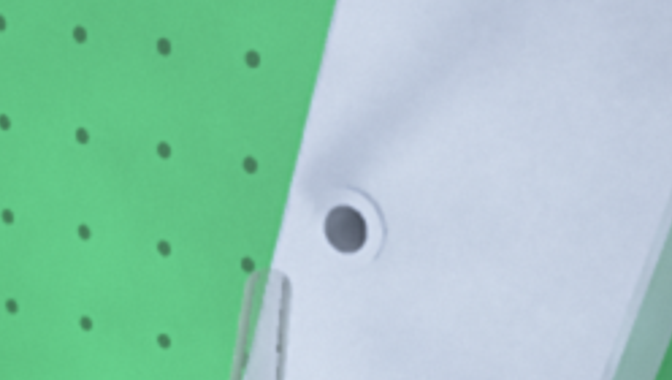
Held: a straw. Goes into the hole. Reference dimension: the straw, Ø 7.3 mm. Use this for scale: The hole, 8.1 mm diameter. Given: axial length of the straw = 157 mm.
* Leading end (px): (268, 290)
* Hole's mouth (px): (345, 229)
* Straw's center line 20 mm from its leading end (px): (262, 336)
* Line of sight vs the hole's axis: 30 deg
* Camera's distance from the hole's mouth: 27.3 cm
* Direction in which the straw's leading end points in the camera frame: [0.00, -0.47, 0.88]
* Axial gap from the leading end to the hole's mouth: 24.7 mm
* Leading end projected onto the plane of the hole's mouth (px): (343, 254)
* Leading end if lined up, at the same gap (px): (270, 263)
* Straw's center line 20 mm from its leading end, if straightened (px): (198, 324)

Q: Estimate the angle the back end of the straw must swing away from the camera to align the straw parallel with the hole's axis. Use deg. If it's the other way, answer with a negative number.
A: 23

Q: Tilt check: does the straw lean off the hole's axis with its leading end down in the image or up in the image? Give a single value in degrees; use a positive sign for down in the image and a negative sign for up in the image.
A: -16

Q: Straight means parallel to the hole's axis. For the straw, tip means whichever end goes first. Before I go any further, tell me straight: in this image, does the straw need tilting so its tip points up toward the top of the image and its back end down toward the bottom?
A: No

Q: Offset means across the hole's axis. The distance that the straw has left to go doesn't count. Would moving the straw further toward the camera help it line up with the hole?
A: Yes
